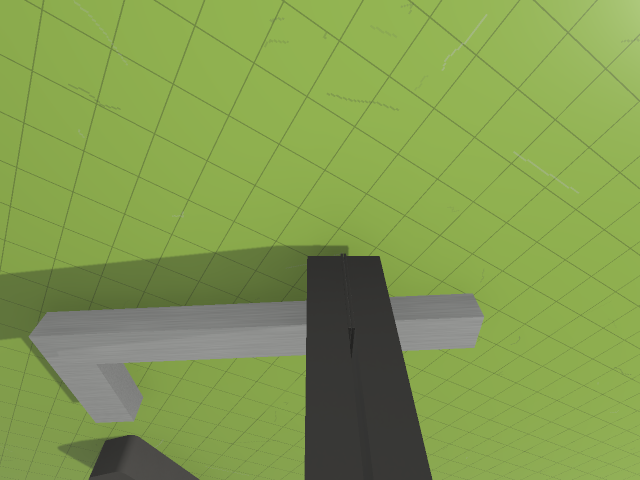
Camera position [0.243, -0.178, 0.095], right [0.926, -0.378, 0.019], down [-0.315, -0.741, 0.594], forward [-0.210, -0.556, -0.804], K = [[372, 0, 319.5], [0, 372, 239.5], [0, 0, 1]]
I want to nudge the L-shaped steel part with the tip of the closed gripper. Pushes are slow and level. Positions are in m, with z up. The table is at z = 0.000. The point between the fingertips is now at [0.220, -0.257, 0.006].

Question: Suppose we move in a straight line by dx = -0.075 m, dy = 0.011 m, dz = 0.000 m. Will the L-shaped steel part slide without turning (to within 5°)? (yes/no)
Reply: yes

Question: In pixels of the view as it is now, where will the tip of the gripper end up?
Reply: [130, 322]
